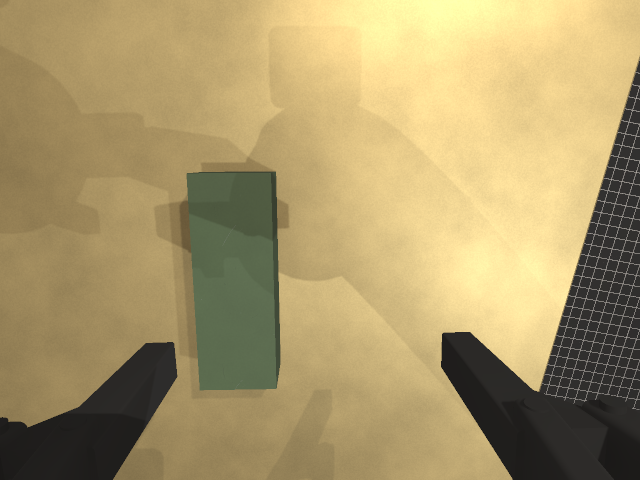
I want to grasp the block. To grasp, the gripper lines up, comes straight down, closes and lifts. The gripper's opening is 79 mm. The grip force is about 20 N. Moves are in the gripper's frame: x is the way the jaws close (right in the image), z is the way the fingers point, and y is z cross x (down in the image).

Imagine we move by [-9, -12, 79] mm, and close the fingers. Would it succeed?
No.
